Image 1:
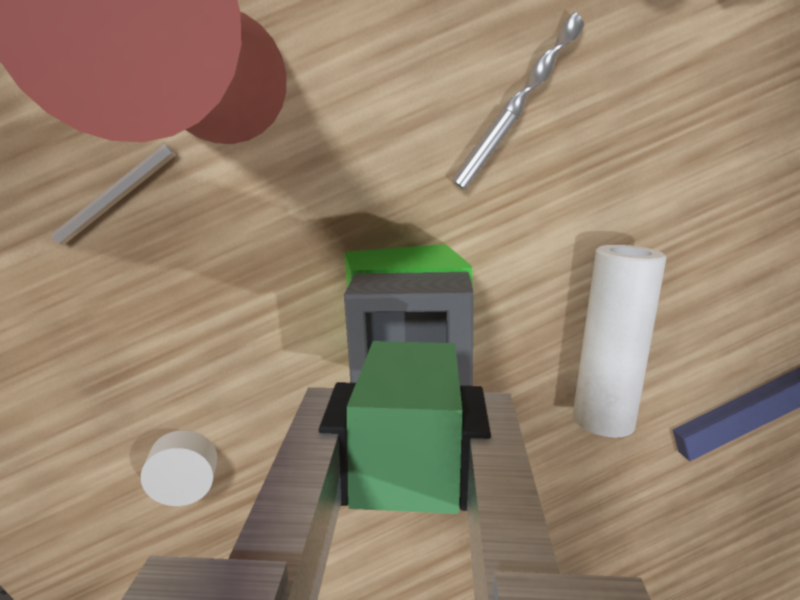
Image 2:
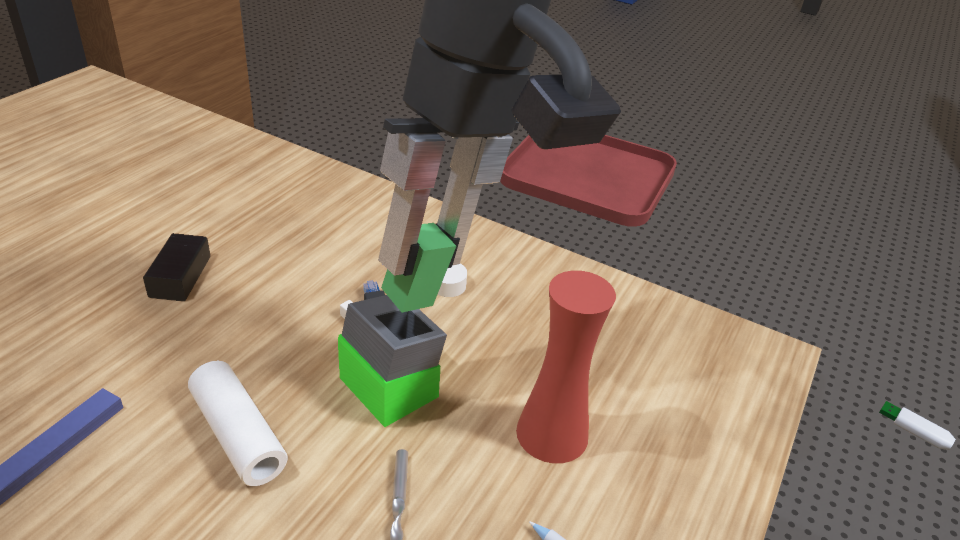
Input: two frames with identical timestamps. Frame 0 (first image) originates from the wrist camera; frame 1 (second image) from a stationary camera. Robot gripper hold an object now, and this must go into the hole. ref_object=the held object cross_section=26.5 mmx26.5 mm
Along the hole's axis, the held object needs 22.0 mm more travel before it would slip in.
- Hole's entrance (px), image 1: (407, 350)
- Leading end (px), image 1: (413, 380)
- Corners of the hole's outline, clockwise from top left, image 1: (364, 313), (447, 312), (447, 386), (369, 386)
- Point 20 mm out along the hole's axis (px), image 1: (404, 375)
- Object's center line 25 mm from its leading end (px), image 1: (409, 413)
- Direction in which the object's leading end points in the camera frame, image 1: [0.06, -0.22, 0.97]
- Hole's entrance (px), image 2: (404, 322)
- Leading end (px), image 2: (407, 296)
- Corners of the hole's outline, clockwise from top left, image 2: (375, 315), (408, 307), (433, 330), (400, 339)
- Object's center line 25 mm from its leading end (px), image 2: (417, 268)
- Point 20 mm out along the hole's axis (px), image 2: (410, 299)
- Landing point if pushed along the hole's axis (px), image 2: (400, 323)
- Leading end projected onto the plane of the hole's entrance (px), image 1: (415, 352)
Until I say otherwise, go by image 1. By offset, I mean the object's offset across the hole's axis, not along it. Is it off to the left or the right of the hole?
right
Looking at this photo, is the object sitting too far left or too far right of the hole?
It's sitting too far right.
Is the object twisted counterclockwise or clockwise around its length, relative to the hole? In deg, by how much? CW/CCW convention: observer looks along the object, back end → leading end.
2° clockwise
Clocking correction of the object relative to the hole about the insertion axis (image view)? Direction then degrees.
CCW 2 deg
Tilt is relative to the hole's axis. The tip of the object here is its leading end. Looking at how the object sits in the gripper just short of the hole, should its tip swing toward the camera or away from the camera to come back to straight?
Its tip should swing 6° toward the camera.
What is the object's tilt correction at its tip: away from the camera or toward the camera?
The tip needs 6° toward the camera.
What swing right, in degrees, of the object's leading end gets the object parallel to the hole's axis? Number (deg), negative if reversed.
-1
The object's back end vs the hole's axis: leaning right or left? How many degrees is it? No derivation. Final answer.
1° left
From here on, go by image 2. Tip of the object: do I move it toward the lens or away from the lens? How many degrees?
Toward the lens, 4°
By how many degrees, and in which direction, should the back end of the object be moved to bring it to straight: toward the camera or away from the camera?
4°, away from the camera
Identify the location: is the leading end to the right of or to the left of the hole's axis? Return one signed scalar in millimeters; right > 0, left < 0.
-2.8
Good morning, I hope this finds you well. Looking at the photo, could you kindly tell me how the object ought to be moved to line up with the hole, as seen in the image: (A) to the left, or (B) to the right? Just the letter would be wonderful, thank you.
B
